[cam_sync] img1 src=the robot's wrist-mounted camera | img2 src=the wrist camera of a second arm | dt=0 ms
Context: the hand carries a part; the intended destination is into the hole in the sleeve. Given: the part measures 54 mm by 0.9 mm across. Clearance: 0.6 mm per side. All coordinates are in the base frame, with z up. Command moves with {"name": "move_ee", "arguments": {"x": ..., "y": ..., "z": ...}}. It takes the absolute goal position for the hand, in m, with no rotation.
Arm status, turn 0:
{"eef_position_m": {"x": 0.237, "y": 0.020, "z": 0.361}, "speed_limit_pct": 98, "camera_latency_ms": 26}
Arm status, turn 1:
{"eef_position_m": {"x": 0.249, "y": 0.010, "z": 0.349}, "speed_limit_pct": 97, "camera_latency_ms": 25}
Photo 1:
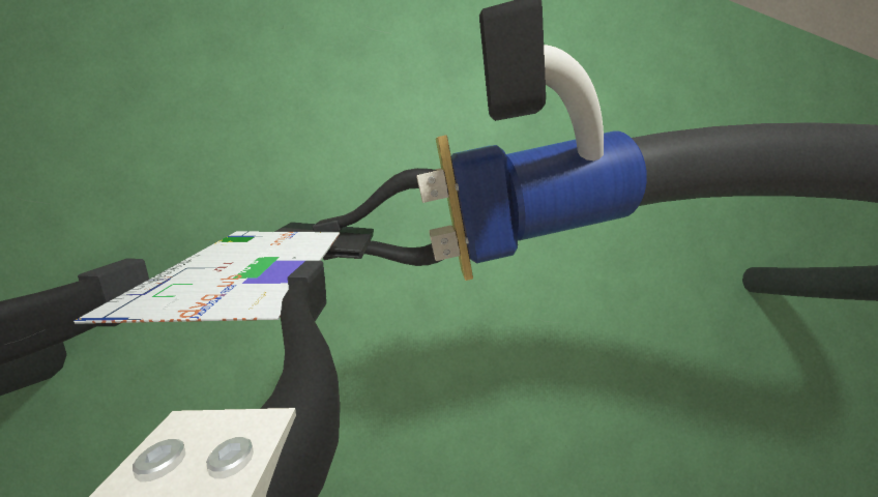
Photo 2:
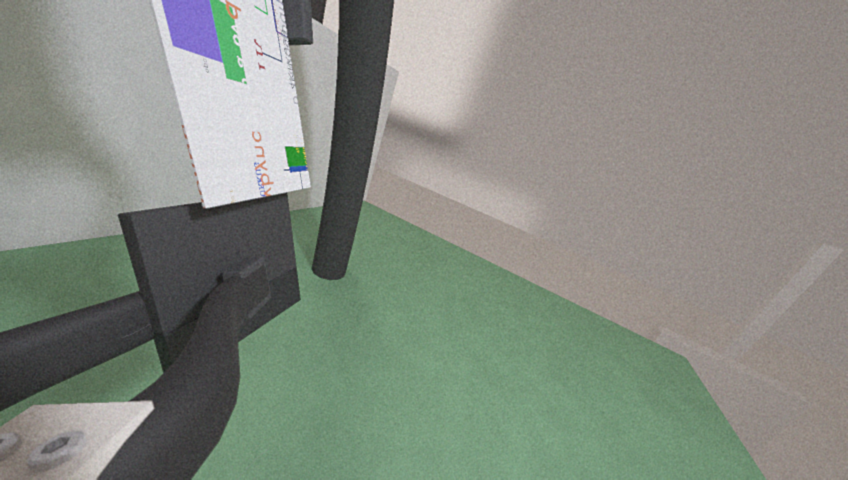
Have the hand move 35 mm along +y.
{"name": "move_ee", "arguments": {"x": 0.249, "y": 0.045, "z": 0.349}}

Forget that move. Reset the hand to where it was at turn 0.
{"name": "move_ee", "arguments": {"x": 0.237, "y": 0.020, "z": 0.361}}
